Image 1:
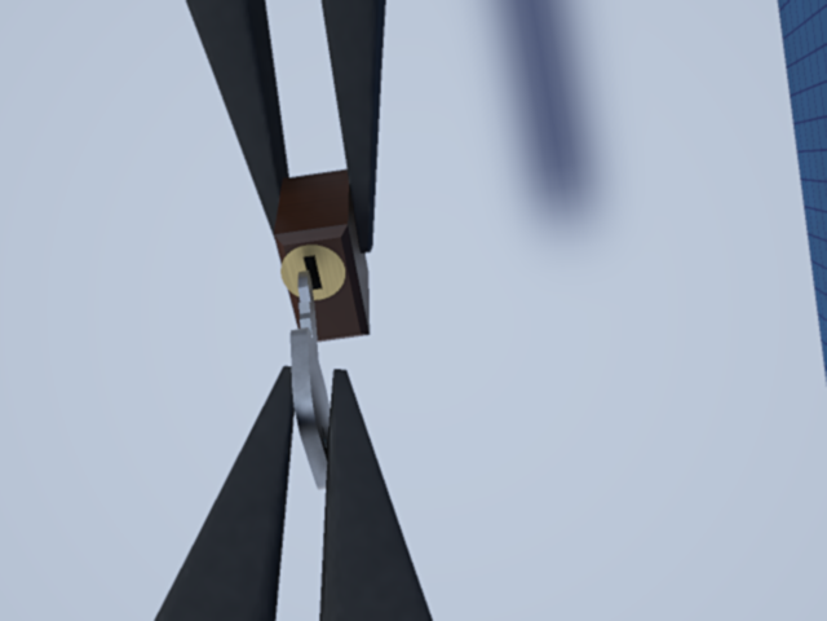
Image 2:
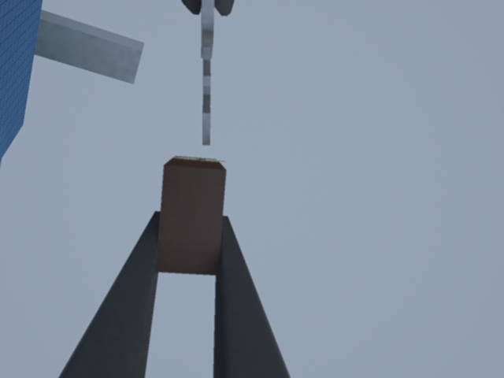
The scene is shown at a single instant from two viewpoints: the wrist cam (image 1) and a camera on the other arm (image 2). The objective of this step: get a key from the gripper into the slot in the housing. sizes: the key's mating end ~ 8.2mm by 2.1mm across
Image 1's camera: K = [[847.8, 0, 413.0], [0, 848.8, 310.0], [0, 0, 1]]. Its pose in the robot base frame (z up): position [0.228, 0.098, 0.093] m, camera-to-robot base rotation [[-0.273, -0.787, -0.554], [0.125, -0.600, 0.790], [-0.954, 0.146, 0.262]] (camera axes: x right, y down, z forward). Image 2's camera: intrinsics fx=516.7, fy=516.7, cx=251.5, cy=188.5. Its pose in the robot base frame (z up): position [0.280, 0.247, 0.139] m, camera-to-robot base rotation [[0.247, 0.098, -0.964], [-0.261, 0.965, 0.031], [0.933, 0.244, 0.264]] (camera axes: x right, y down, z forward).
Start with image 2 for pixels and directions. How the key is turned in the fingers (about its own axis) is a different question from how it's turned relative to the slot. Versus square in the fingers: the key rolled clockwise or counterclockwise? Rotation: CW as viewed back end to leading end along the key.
Counterclockwise
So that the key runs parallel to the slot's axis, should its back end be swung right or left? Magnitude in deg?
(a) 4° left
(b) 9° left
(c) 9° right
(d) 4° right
d
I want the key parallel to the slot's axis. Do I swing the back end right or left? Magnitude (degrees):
Right, 4°
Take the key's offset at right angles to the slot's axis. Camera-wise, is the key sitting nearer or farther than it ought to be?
nearer
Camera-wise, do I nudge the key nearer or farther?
farther
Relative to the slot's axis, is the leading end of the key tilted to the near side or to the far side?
Near side
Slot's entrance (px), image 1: x=312, y=272
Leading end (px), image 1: x=304, y=275
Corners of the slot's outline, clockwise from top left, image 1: x=302, y=256, x=315, y=254, x=322, y=288, x=310, y=290
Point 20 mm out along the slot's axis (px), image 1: x=308, y=325
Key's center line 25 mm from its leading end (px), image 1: x=310, y=356
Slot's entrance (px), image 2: x=200, y=159
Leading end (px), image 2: x=206, y=144
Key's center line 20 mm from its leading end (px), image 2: x=206, y=72
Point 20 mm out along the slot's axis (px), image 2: x=206, y=86
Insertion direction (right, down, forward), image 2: [-0.08, 0.99, 0.08]
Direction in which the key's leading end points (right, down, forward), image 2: [0.00, 1.00, -0.05]
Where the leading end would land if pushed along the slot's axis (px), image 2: x=205, y=160
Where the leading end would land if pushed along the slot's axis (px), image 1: x=305, y=265
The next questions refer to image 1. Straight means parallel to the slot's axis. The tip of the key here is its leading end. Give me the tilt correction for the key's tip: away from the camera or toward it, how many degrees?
Away from the camera, 7°
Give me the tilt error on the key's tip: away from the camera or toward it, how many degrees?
Toward the camera, 7°
